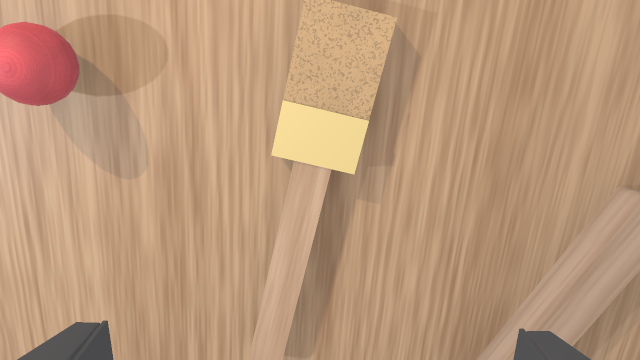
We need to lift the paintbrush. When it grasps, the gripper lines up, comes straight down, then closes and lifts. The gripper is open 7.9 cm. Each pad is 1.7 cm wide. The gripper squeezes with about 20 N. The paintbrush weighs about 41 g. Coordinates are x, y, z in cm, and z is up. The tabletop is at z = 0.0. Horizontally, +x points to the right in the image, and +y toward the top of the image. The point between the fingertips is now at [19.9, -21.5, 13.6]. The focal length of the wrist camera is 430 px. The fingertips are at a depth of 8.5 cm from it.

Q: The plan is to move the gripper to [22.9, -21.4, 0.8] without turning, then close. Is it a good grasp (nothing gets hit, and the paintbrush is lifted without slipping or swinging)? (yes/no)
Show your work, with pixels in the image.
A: Open fingertips: [297, 170] and [461, 173]
Their height above the table: 0.8 cm
Way in: a finger hits the paintbrush at [296, 160].
Answer: no

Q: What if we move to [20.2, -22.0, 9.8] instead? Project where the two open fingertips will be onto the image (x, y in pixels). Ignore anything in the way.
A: [185, 280] and [463, 286]

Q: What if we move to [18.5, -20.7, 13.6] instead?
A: [33, 321] and [444, 329]

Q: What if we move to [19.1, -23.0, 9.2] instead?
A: [160, 298] and [419, 303]

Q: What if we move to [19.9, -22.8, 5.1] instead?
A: [216, 234] and [416, 238]
